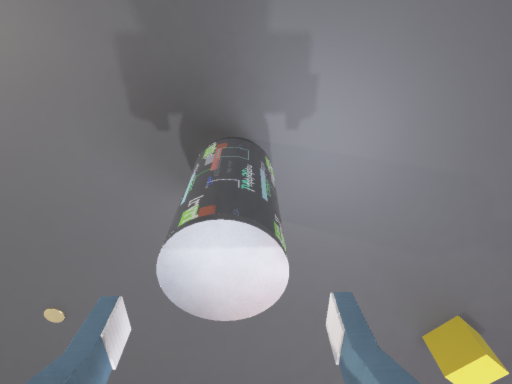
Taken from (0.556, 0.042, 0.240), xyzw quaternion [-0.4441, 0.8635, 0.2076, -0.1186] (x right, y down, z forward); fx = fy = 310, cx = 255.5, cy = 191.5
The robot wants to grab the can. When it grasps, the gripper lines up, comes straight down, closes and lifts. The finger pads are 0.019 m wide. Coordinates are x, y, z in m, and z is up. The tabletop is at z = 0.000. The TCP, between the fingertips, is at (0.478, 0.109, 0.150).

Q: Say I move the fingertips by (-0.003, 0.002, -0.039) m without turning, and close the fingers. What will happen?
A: It's held firmly, and lifts cleanly.

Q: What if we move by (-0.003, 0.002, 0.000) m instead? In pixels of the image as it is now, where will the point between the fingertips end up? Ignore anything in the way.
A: (227, 317)

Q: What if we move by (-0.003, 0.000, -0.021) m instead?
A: (233, 278)

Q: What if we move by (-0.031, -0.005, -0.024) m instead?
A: (276, 303)
